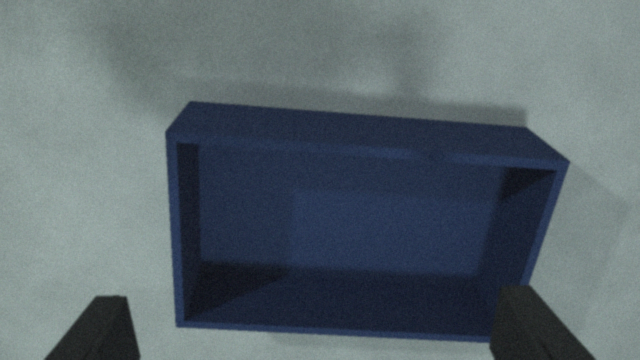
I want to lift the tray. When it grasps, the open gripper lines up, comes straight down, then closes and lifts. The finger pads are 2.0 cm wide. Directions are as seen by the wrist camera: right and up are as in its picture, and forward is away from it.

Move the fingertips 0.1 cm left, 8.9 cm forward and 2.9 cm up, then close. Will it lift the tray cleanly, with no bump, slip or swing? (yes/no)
no

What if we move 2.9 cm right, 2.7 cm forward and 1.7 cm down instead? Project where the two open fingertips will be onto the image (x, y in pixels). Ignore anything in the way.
(261, 355) and (554, 347)

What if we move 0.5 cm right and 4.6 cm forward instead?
(200, 286) and (460, 279)

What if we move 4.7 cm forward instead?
(186, 285) and (445, 279)

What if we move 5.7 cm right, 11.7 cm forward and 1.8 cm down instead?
(340, 290) and (522, 285)
